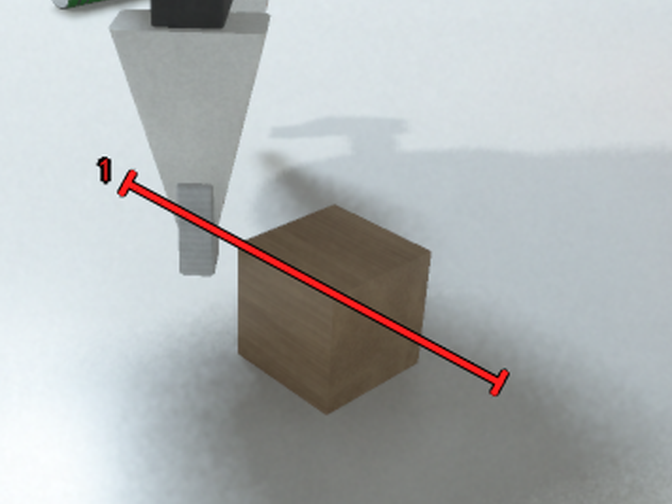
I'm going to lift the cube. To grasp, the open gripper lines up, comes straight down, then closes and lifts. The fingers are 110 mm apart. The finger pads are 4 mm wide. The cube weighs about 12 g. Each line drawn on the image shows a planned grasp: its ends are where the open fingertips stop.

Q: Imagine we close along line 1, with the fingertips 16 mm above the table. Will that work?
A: Yes
